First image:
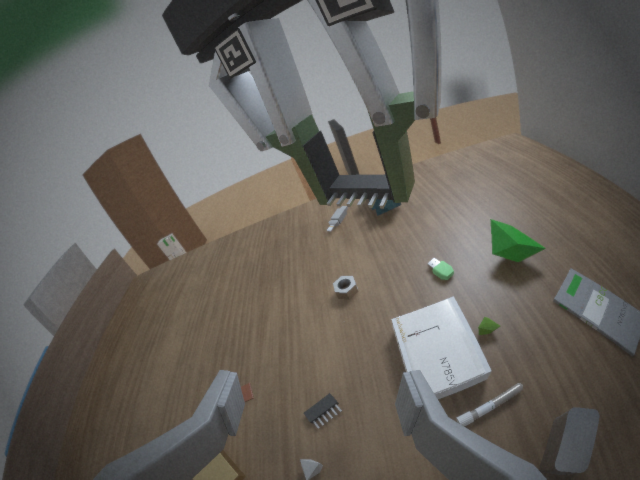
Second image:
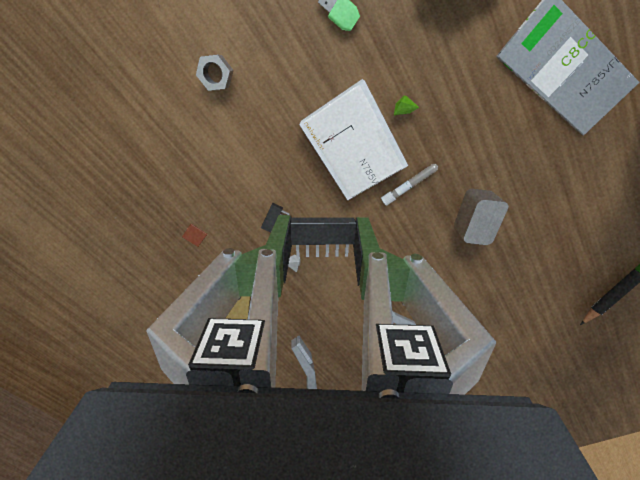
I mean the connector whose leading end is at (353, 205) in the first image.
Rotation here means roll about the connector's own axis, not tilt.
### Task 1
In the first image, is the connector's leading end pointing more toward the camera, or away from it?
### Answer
Toward
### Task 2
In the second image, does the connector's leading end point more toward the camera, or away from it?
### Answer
Away
